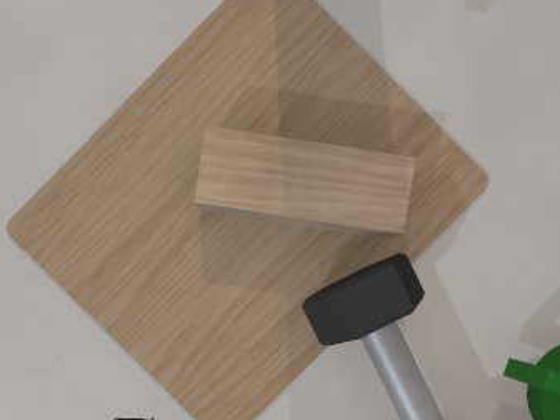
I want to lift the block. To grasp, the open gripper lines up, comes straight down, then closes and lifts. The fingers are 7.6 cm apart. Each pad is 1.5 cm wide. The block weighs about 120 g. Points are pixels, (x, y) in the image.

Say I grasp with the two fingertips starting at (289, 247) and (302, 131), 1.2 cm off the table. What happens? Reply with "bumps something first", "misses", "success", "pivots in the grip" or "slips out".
success
